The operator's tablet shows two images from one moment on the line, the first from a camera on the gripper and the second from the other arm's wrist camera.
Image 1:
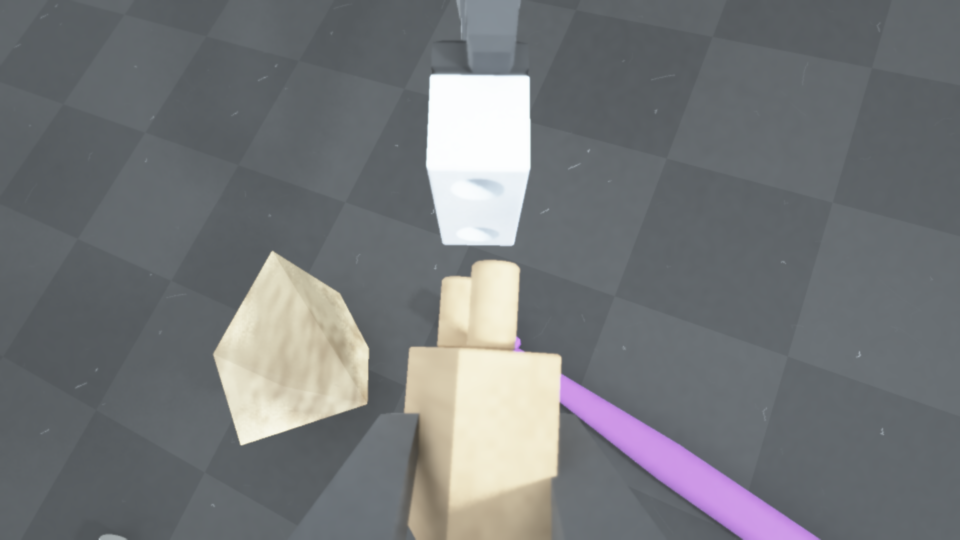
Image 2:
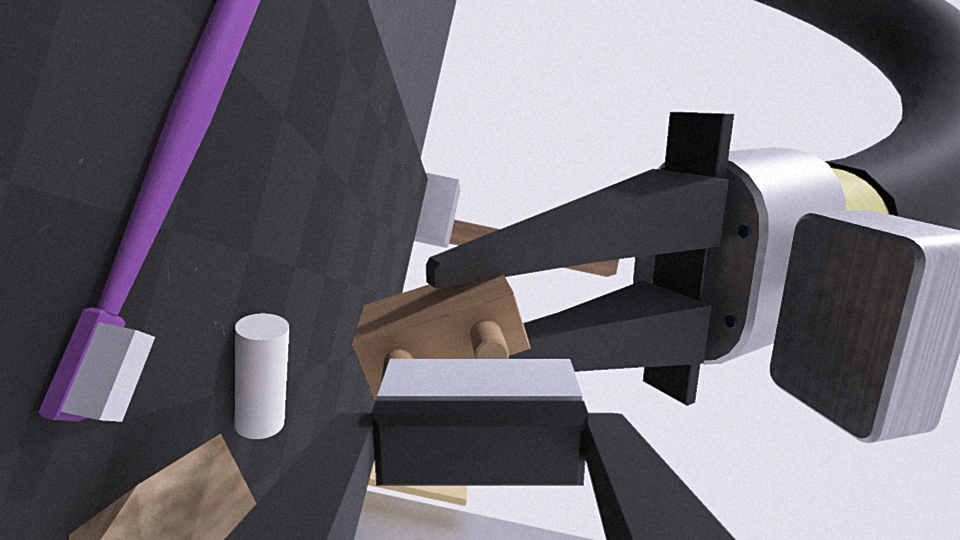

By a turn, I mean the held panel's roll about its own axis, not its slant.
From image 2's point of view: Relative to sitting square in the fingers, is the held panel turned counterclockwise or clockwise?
Counterclockwise
